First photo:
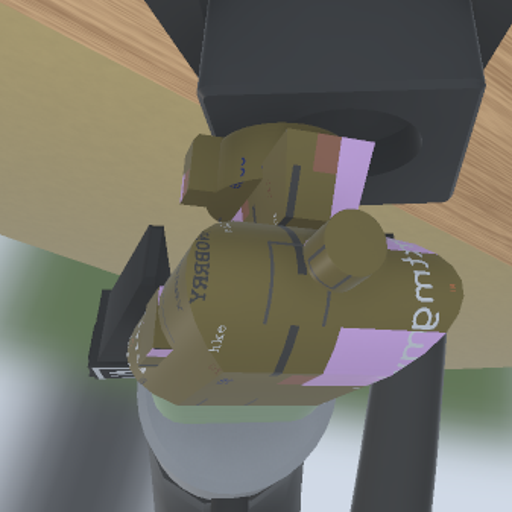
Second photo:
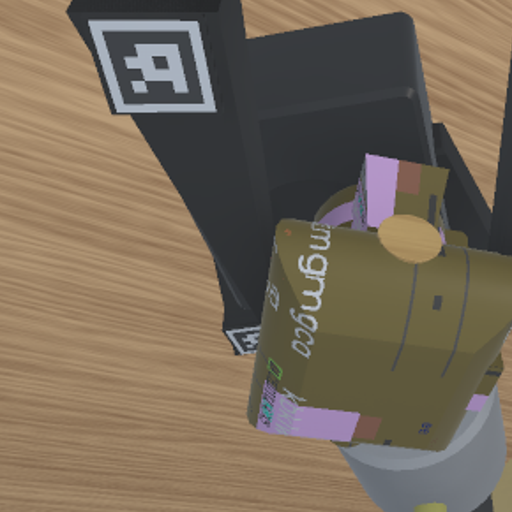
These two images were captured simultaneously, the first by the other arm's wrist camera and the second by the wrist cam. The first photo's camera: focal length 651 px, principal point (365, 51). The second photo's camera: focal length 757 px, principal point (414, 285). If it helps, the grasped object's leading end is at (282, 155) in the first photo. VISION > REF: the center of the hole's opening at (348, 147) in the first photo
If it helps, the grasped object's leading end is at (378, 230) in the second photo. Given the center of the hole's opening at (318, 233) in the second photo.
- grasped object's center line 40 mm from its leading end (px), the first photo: (278, 344)
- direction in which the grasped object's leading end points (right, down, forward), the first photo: [-0.06, -0.81, 0.58]
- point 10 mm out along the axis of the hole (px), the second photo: (316, 263)
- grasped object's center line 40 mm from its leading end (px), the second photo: (376, 363)
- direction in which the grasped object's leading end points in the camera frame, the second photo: [-0.02, -0.74, 0.68]
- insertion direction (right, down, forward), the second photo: [-0.04, -0.74, 0.67]
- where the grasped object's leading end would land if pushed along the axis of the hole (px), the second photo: (378, 225)
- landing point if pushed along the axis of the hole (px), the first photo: (283, 148)

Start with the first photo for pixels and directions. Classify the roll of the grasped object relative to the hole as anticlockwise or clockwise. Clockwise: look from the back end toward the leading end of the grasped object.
clockwise

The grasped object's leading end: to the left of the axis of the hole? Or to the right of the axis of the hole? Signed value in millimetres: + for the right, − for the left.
-14.9

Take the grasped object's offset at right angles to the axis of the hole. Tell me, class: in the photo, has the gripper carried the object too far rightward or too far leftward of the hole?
It has carried it too far leftward.
